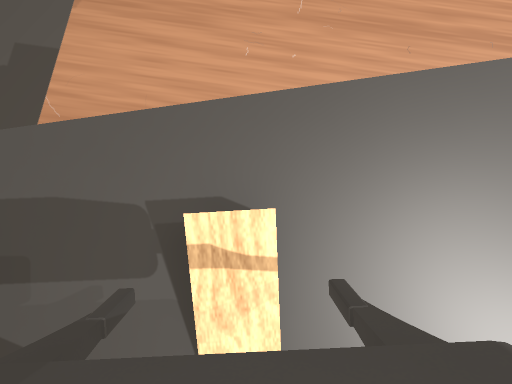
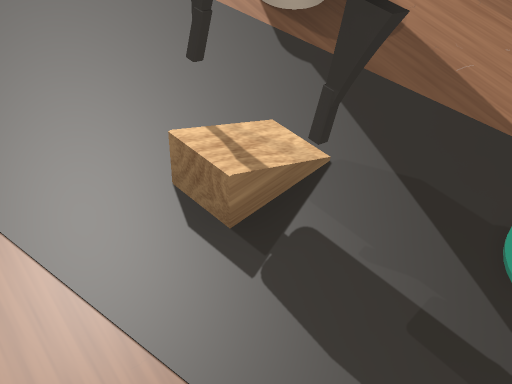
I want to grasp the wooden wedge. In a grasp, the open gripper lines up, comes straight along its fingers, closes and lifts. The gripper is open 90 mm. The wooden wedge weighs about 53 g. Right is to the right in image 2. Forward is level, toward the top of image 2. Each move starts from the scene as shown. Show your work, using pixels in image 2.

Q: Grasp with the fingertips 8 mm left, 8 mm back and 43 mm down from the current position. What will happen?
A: Open fingertips: [186, 129] and [291, 207]
Their height above the table: 12 mm
Way in: clear.
The fingers overlap it by 15 mm from their tips.
Width at the pads: 49 mm
Once gripped, the pads press on it head-on.
Weight: about 53 g
Center of mass: [238, 164]
The pads can hold that.
Answer: It's held firmly, and lifts cleanly.

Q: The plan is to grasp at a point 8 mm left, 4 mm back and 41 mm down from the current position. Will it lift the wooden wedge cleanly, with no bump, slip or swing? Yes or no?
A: Open fingertips: [188, 122] and [292, 199]
Their height above the table: 14 mm
Way in: clear.
The fingers overlap it by 11 mm from their tips.
Width at the pads: 49 mm
Once gripped, the pads press on it head-on.
Weight: about 53 g
Center of mass: [238, 164]
The pads can hold that.
Answer: Yes

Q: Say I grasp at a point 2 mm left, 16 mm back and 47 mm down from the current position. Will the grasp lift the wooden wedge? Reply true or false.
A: Open fingertips: [196, 141] and [302, 222]
Their height above the table: 9 mm
Way in: clear.
The fingers overlap it by 18 mm from their tips.
Width at the pads: 48 mm
Once gripped, the pads press on it head-on.
Weight: about 53 g
Center of mass: [238, 164]
The pads can hold that.
Answer: true

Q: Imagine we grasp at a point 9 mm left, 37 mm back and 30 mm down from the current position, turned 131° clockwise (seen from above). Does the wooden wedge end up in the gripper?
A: Open fingertips: [150, 183] and [318, 182]
Their height above the table: 26 mm
Way in: clear.
The fingers overlap it by 14 mm from their tips.
They meet a corner or a slope.
That's too steep for friction to hold.
Answer: No

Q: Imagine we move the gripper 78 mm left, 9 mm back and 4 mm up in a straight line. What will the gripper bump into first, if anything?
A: Path of the gripper's tip: [252, 96] to [103, 98]
Height above the table: 55 mm to 59 mm
Nothing is in the way.
Answer: Nothing
